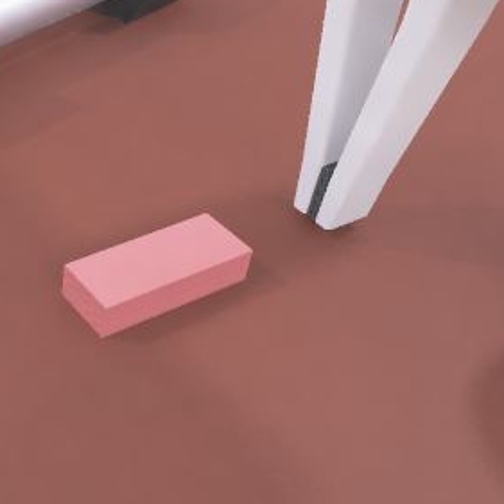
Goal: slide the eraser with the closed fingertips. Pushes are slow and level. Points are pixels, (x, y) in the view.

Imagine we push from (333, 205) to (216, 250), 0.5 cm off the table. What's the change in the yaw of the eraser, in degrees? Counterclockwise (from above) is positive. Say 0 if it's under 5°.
0
